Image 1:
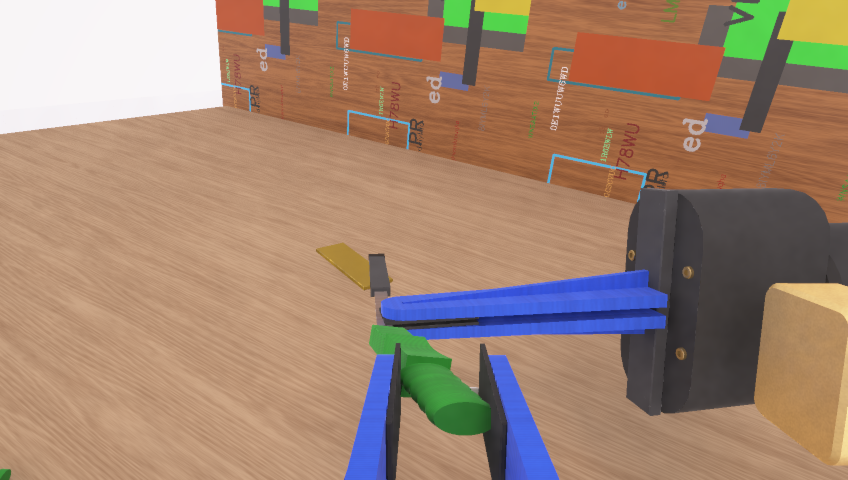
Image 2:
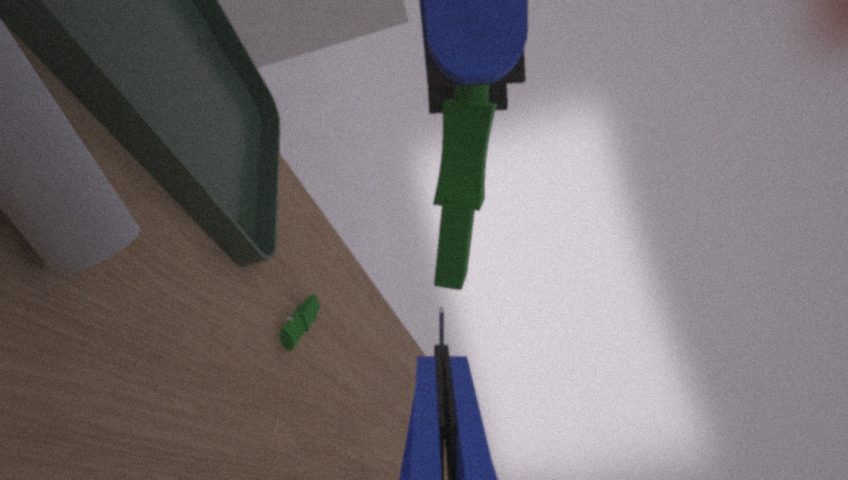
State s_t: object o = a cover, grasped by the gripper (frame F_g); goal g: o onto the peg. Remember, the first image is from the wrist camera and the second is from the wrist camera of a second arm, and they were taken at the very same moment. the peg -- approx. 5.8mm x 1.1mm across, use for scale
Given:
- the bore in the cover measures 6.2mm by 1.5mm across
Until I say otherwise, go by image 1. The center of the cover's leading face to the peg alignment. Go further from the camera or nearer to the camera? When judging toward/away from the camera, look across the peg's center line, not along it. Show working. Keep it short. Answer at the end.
Image 1: leading end at (386, 336), peg at (385, 335)
Image 2: leading end at (451, 280), peg at (441, 309)
Let g be the gap along the axis, d the offset away from image 1's camera, and s the offset to the right in image 1
s ≈ 0.4 mm
In image 1 it looks 0.4 mm out along the axis: 0.34 g + 0.94 d = 0.4
In image 2 it looks 7.4 mm out along the axis: 0.97 g - 0.03 d - 0.25 s = 7.4
Solving: g = 7.7 mm, d = -2.3 mm
Final answer: further
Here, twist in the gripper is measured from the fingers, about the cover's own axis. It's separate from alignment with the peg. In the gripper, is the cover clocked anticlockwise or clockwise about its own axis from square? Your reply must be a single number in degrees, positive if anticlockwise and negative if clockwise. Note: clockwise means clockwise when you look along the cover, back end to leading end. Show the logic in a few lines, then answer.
Across its leading end, its midline runs from (385, 346) to (388, 326)
Square in the fingers, that would run from (386, 346) to (386, 326)
So it's rolled about 10° clockwise
Final answer: -10
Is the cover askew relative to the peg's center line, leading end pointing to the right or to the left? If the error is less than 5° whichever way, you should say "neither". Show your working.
Leading end at (386, 336)
50 mm back along its center line: (434, 386)
If it were straight, that would be at (395, 406)
The difference has a component of 41.4 px to the right
At about 4.07 px/mm, that's 41.4 / 4.07 = 10.2 mm
Its back end leans asin(10.2 / 50) = 12° that way, so its leading end points to the left
Final answer: left
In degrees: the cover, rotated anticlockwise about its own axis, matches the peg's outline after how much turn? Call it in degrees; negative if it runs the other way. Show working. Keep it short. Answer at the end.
Across its leading end, its midline runs from (385, 346) to (388, 326)
Matched to the peg, that would run from (387, 346) to (386, 326)
So it's rolled about 11° clockwise
Final answer: 11
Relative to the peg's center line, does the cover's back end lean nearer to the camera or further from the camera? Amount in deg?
4° nearer
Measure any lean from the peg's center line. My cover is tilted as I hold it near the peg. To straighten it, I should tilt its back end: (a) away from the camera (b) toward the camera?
a
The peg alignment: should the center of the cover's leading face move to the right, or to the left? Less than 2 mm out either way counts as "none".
none
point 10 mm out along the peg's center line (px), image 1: (386, 345)
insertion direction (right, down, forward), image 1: [-0.11, -0.16, 0.98]
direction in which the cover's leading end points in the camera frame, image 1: [-0.31, -0.07, 0.95]
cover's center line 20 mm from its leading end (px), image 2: (459, 203)
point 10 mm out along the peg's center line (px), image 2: (441, 270)
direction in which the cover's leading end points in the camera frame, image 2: [-0.09, 0.95, 0.31]
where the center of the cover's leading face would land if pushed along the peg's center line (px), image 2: (450, 309)
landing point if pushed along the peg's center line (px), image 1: (385, 328)
